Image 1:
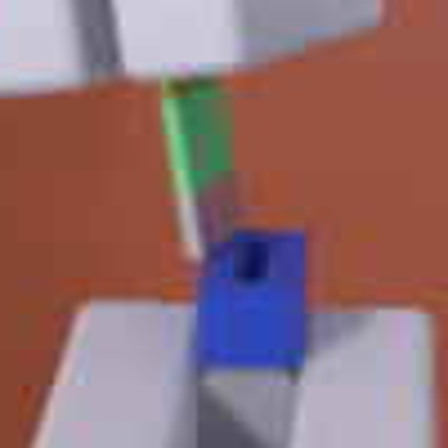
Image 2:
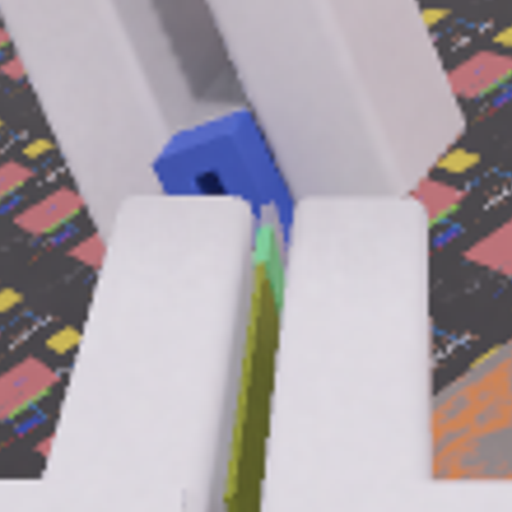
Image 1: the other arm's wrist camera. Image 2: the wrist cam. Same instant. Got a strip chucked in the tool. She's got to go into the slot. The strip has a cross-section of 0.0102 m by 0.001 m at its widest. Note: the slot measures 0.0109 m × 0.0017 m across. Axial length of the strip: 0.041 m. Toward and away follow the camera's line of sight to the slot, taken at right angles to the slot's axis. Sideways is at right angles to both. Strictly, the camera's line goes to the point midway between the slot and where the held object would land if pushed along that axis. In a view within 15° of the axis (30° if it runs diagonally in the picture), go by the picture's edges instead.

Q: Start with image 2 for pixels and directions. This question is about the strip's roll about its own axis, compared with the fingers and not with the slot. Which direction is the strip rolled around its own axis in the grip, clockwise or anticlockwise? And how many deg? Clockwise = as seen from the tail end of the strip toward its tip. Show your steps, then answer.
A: Across its tip, its midline runs from [278, 270] to [291, 267]
Square in the fingers, that would run from [278, 269] to [291, 269]
So it's rolled about 12° anticlockwise
Final answer: anticlockwise, 12°

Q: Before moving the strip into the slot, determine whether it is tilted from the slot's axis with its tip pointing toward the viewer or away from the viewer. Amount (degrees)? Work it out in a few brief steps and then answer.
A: Tip at [285, 269]
30 mm back along its center line: [261, 477]
If it were straight, that would be at [169, 476]
The difference has a component of 40.5 px toward the viewer
At about 14.35 px/mm, that's 40.5 / 14.35 = 2.8 mm
Its tail end leans asin(2.8 / 30) = 5° that way, so its tip points away from the viewer
Final answer: away, 5°

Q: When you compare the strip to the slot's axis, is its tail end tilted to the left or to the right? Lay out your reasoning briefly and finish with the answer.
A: Tip at [285, 269]
30 mm back along its center line: [261, 477]
If it were straight, that would be at [169, 476]
The difference has a component of 80.0 px to the right
At about 16.97 px/mm, that's 80.0 / 16.97 = 4.7 mm
Its tail end leans asin(4.7 / 30) = 9° that way, so its tip points to the left
Final answer: right

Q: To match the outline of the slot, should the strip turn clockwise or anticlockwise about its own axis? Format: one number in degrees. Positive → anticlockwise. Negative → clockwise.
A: 12
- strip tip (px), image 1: [217, 241]
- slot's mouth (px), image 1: [254, 258]
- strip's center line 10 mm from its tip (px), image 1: [192, 90]
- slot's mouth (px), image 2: [237, 245]
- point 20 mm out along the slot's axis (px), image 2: [158, 372]
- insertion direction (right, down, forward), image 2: [0.16, -0.41, 0.90]
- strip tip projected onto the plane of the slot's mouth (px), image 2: [286, 266]
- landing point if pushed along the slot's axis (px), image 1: [217, 247]

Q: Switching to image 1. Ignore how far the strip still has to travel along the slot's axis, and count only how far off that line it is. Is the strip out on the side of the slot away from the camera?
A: Yes

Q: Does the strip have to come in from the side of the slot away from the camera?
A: Yes
